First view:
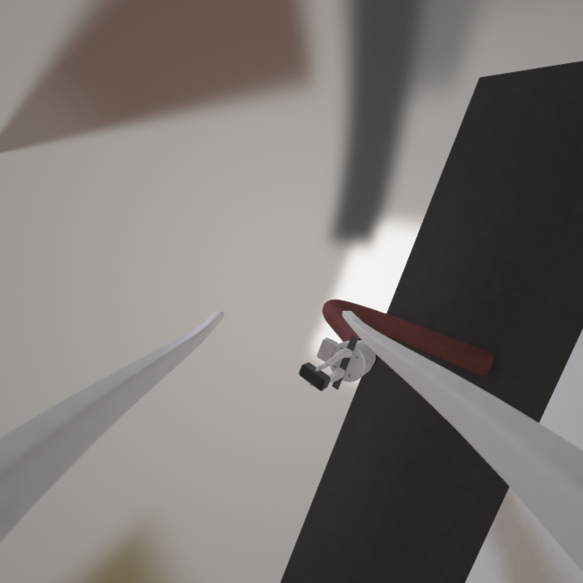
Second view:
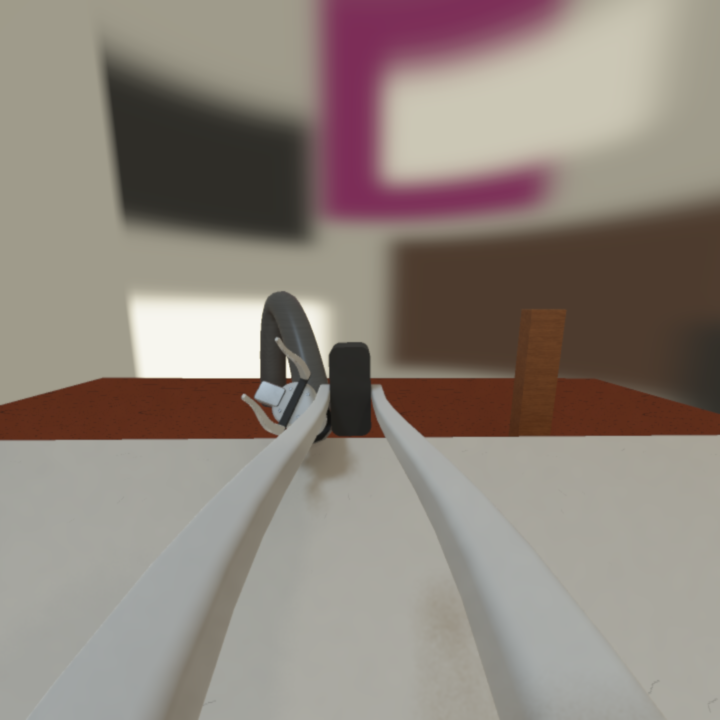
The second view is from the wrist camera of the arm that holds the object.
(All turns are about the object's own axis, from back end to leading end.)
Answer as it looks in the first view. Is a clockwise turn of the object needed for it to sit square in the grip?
no

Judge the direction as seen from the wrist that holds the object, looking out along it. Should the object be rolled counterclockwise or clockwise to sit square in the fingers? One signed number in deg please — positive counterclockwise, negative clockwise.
-1.6

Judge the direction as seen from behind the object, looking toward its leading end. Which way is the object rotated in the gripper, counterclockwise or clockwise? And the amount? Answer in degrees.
counterclockwise, 1.6°

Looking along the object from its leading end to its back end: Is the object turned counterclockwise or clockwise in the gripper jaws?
clockwise
